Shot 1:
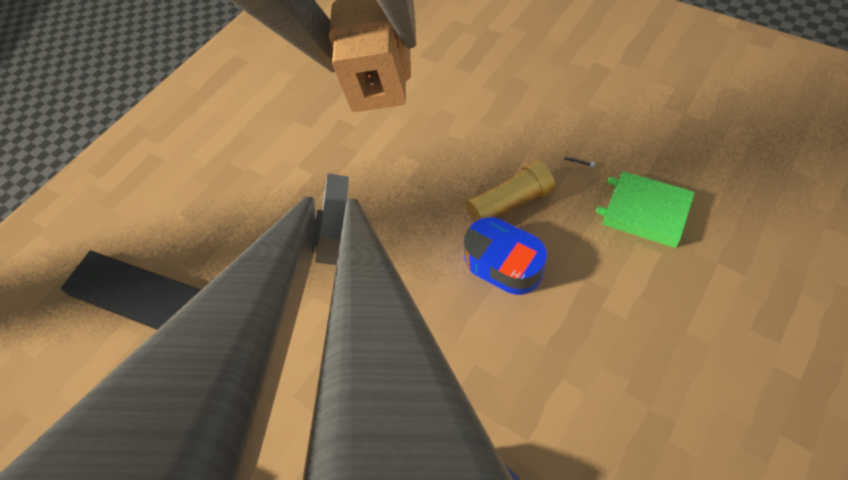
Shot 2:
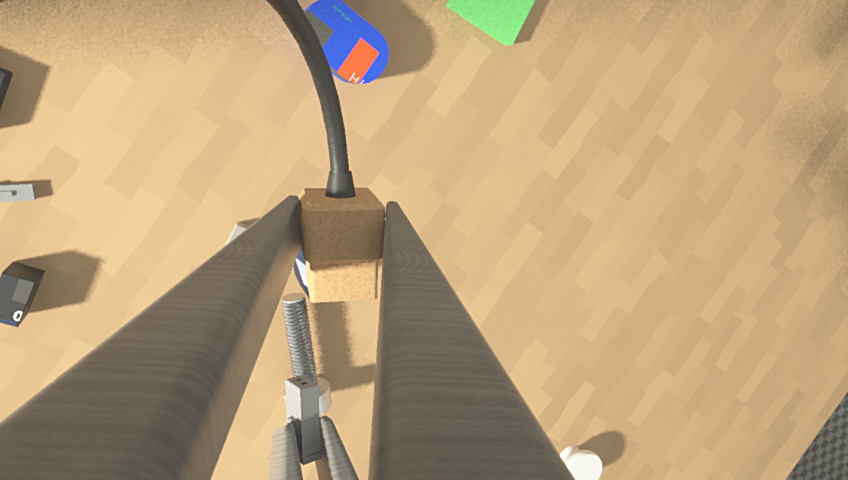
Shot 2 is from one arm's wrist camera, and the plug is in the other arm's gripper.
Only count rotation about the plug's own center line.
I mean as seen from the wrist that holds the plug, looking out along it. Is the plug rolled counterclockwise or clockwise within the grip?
Clockwise
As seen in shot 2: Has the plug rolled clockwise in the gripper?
No
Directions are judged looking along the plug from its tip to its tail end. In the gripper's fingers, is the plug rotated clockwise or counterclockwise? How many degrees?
8 degrees counterclockwise
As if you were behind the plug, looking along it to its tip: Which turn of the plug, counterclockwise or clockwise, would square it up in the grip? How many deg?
8 degrees counterclockwise
